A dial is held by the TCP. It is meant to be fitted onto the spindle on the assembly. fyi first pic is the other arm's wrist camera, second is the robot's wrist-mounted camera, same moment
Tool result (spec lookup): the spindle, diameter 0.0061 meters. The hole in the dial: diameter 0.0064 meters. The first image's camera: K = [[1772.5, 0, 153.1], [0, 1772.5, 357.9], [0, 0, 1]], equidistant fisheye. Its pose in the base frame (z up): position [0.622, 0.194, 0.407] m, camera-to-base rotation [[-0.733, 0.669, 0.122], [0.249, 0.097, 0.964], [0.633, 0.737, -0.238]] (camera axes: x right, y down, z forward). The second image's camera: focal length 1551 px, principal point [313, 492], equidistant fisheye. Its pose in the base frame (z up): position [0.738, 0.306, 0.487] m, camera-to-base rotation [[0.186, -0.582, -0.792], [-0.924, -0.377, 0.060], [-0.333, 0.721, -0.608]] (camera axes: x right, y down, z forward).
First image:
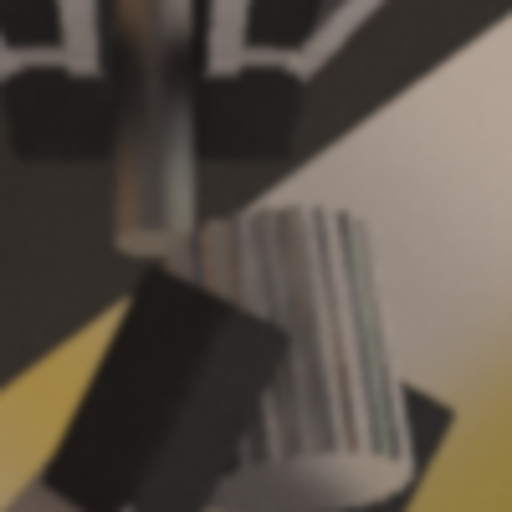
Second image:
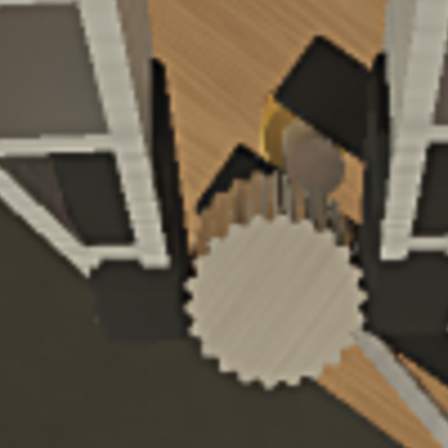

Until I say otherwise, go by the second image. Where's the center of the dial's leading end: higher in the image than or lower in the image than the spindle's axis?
Lower
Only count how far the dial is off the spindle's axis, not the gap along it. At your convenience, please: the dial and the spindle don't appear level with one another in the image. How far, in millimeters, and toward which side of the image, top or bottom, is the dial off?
Toward the bottom, 8 mm
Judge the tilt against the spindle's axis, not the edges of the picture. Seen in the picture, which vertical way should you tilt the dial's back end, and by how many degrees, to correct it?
Up, 7°
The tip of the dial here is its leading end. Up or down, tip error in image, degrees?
Up 7°
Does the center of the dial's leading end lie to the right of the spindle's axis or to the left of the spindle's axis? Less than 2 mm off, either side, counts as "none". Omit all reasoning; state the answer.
Left
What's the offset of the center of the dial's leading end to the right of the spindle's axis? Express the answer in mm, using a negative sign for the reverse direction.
-4
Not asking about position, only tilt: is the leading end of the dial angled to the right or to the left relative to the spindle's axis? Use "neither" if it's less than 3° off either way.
neither
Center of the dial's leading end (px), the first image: [271, 252]
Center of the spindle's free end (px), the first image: [153, 243]
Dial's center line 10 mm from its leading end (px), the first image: [287, 370]
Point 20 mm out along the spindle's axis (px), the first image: [153, 490]
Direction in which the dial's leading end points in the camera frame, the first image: [-0.10, -0.93, 0.37]
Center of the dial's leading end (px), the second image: [273, 248]
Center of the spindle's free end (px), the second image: [315, 169]
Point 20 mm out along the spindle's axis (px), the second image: [322, 185]
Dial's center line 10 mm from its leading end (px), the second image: [274, 274]
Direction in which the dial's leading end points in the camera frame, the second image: [-0.03, -0.40, 0.92]
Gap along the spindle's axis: 1 mm
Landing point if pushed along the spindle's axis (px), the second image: [273, 247]
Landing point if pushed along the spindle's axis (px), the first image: [270, 238]
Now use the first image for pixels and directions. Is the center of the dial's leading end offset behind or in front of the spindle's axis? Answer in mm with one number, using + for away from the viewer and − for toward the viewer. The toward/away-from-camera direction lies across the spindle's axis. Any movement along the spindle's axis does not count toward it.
-1
